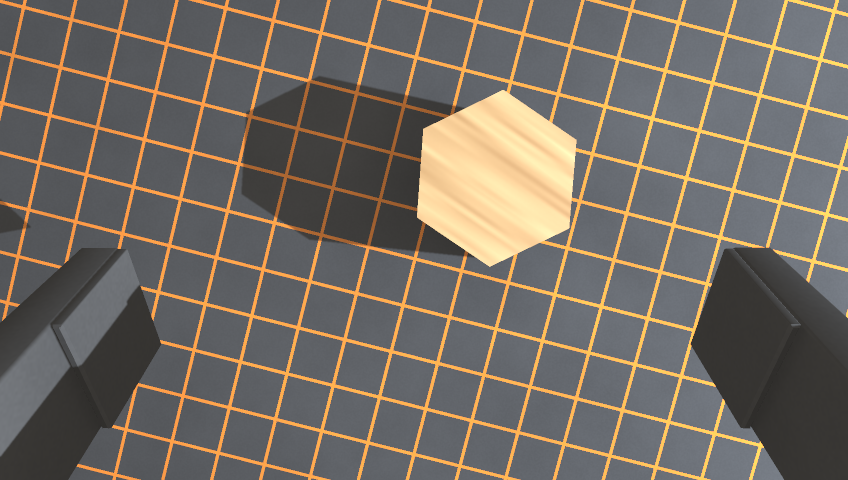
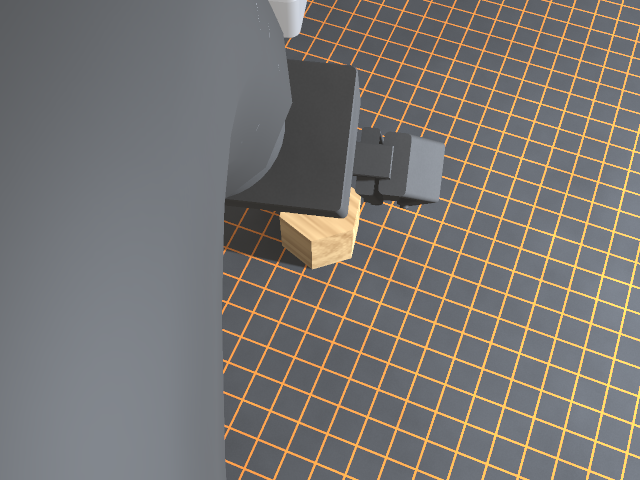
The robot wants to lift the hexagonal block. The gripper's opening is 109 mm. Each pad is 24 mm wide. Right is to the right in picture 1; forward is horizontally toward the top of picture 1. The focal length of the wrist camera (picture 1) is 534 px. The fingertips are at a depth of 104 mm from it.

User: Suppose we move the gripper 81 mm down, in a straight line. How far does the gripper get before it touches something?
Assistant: All the way

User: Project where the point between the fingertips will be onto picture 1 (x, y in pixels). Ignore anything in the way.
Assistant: [425, 263]

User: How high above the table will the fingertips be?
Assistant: 33 mm
